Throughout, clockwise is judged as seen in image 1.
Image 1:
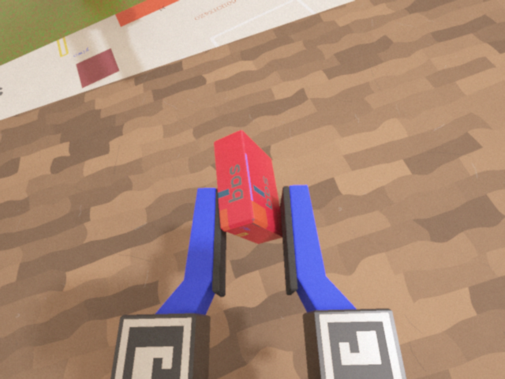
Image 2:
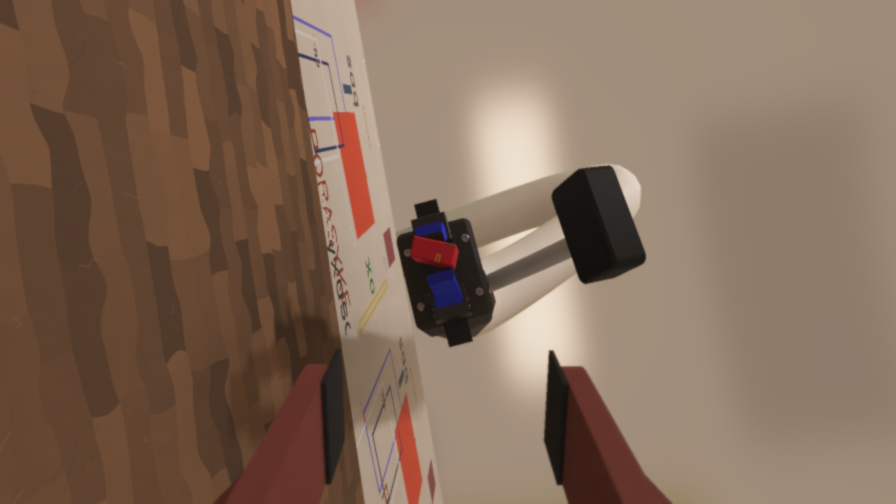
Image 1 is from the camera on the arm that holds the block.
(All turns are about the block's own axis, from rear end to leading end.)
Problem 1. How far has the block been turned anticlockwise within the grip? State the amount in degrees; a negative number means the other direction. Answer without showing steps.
27
